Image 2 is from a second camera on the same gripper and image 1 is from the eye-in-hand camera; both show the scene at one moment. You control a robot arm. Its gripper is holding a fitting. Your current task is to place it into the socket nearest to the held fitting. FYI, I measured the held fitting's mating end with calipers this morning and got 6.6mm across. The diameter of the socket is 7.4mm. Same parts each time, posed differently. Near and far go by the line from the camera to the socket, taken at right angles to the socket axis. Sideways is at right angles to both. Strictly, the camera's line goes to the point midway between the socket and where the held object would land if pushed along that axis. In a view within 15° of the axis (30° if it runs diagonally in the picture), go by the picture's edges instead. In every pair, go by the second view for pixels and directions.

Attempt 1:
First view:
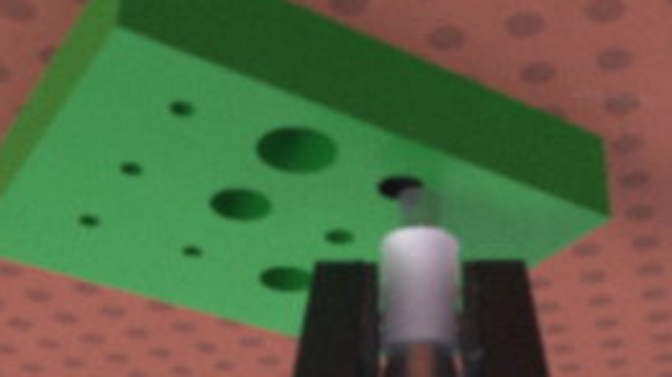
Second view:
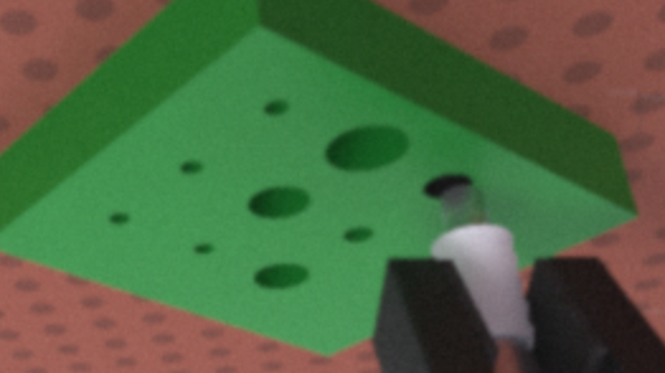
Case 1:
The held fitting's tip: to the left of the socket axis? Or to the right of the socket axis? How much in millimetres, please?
2 mm right
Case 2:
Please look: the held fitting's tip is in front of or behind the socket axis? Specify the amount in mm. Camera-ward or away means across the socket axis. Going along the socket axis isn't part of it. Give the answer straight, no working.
3 mm behind
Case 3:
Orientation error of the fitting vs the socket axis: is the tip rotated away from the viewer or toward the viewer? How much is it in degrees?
0°
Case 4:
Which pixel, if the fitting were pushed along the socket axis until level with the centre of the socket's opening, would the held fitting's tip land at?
[461, 194]
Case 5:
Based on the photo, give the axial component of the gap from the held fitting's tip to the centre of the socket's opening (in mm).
0

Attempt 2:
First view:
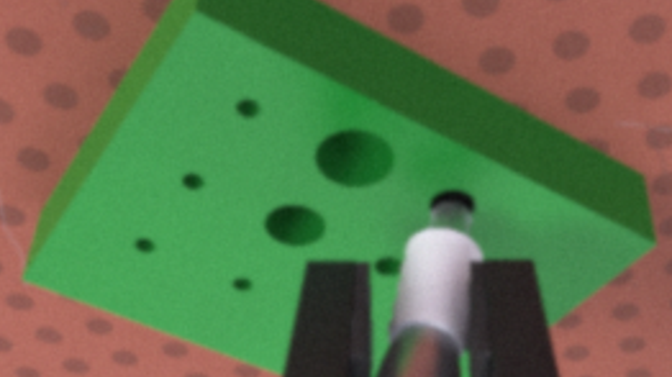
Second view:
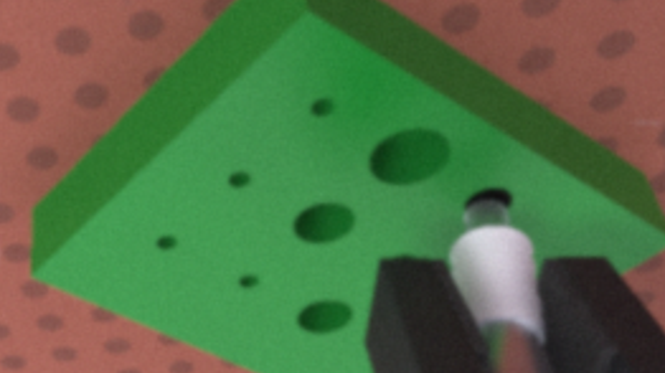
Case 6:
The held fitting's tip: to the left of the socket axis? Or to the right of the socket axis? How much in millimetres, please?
1 mm left
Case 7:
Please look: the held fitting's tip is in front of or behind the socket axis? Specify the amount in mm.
2 mm behind
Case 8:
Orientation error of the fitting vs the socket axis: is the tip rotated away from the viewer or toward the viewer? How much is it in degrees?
7° away
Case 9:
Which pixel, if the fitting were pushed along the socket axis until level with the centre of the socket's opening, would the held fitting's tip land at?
[484, 211]
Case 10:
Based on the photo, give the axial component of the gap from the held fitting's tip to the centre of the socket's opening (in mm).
1
